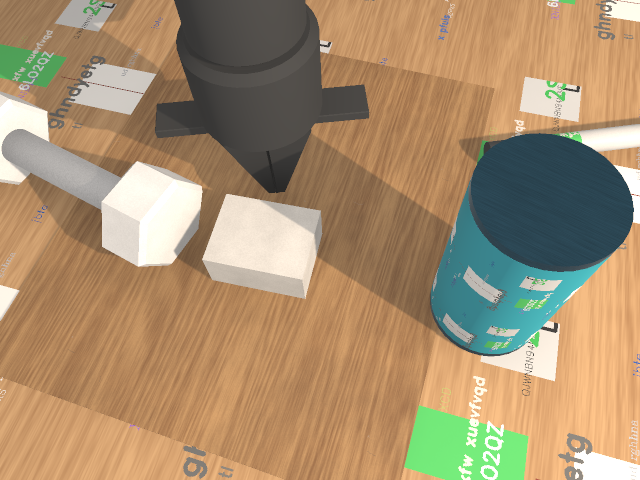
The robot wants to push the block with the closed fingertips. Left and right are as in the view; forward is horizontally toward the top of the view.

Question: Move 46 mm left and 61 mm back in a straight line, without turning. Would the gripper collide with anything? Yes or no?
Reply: Yes
